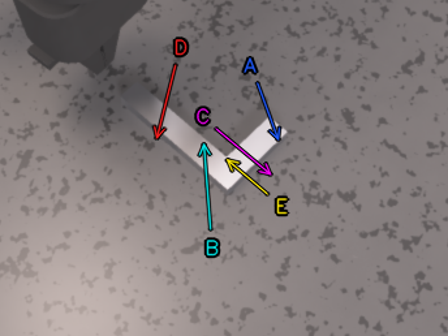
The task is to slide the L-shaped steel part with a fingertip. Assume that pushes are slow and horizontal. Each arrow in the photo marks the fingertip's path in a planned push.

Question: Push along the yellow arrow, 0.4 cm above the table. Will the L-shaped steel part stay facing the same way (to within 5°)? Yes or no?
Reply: Yes
